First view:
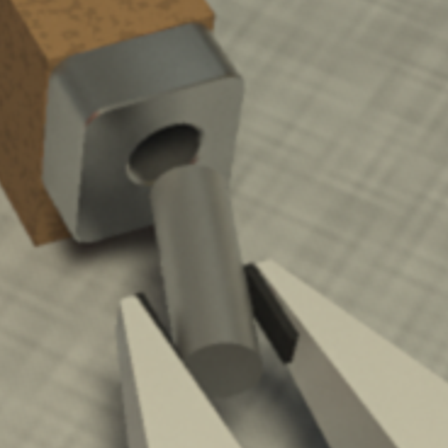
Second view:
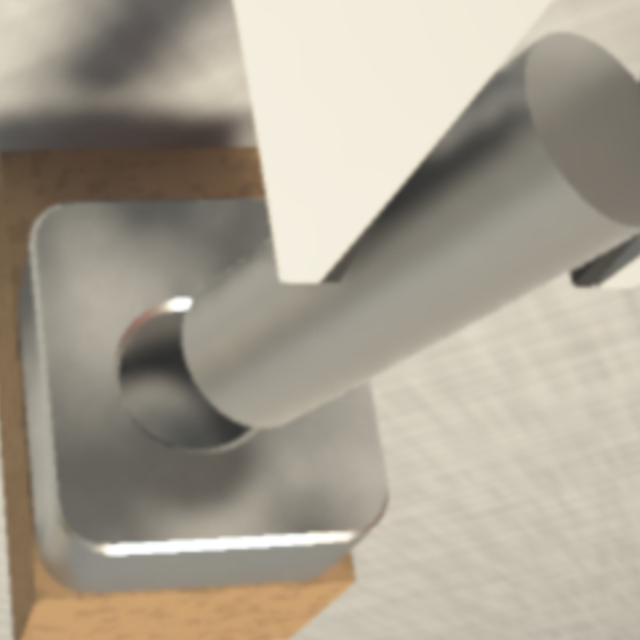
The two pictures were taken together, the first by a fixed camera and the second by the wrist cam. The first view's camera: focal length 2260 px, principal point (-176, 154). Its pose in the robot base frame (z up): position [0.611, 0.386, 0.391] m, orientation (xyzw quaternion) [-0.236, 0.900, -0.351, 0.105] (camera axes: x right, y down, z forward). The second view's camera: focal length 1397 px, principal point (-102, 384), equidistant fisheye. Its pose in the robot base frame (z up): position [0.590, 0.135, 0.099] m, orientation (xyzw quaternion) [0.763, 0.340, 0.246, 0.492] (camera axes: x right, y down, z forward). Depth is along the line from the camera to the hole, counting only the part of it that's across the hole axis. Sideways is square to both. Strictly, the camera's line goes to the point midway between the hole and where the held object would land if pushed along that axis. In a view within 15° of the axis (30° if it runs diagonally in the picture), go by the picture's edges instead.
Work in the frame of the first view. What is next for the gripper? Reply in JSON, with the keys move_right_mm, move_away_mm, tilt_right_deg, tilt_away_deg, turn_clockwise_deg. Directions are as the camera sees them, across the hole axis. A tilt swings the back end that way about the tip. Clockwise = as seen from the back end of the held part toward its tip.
{"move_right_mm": 0.3, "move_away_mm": 4.5, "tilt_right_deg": 15, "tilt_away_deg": 13, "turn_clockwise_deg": 0}
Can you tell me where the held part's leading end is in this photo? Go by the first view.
(189, 193)
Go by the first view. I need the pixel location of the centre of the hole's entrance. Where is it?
(166, 154)
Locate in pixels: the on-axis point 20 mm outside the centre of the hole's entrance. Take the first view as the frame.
(208, 221)
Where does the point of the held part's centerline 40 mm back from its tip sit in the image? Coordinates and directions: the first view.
(214, 335)
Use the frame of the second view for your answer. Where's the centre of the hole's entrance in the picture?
(195, 374)
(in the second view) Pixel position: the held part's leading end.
(250, 350)
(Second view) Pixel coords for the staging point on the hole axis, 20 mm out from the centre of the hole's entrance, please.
(235, 291)
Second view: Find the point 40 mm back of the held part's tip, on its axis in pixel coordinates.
(522, 179)
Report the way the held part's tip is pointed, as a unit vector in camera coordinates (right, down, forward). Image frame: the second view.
[-0.33, 0.31, 0.89]
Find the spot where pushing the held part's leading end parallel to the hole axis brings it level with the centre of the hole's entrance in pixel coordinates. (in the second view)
(219, 407)
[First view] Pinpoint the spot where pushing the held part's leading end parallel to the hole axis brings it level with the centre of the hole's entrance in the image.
(158, 144)
